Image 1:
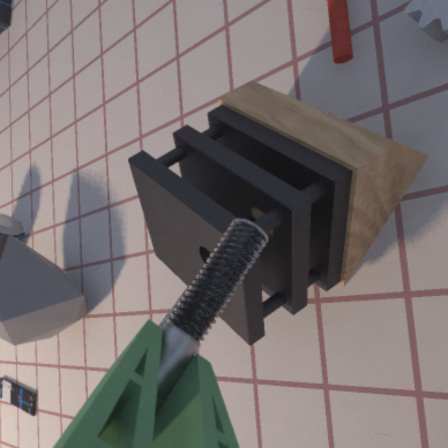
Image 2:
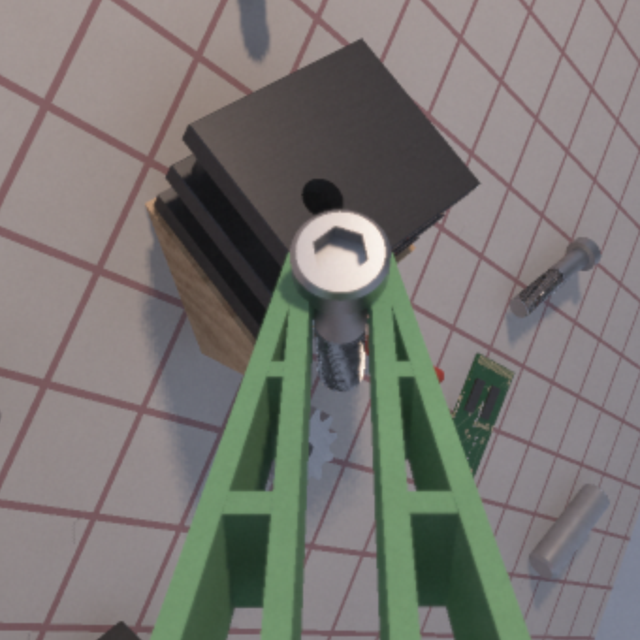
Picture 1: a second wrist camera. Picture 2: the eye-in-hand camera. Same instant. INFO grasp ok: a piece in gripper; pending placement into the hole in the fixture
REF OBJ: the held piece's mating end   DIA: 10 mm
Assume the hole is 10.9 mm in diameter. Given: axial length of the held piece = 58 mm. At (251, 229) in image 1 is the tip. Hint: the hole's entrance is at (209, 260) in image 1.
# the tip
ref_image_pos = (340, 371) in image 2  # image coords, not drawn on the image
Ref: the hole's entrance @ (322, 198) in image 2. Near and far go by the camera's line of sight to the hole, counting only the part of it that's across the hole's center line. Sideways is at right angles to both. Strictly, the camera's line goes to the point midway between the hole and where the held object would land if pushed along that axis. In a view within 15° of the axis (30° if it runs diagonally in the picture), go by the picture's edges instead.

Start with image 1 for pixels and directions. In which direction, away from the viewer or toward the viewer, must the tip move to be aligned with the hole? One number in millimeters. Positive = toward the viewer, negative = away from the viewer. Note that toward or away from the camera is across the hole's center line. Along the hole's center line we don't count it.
-43.3
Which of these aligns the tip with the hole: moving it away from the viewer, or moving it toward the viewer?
Away
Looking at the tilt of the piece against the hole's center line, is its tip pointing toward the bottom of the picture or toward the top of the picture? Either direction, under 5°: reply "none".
Up
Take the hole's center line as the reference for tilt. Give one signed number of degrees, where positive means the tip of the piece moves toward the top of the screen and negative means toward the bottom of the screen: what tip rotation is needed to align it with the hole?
-22.3
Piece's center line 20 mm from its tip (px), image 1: (206, 297)
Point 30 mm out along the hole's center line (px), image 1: (133, 309)
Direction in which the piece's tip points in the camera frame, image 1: [0.56, -0.81, 0.18]
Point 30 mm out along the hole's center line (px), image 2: (374, 134)
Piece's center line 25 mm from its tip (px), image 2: (340, 329)
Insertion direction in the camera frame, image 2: [-0.39, 0.41, 0.83]
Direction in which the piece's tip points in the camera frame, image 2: [-0.01, 0.46, 0.89]
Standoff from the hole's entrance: 2.9 mm
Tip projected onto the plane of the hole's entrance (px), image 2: (335, 374)
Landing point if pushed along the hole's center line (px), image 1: (260, 223)
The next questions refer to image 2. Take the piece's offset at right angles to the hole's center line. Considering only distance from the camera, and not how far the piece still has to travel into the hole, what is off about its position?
It is too close to the camera
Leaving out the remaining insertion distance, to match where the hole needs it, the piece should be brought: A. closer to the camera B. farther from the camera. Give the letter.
B
